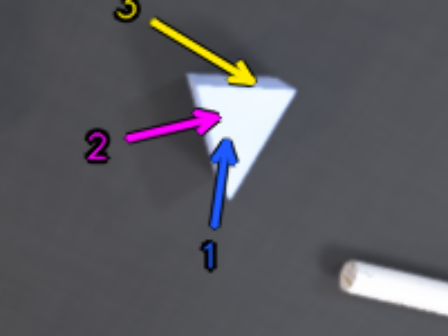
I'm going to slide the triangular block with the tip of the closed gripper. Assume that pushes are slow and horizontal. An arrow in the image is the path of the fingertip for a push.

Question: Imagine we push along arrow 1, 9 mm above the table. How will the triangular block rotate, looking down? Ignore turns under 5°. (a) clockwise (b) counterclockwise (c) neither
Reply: c
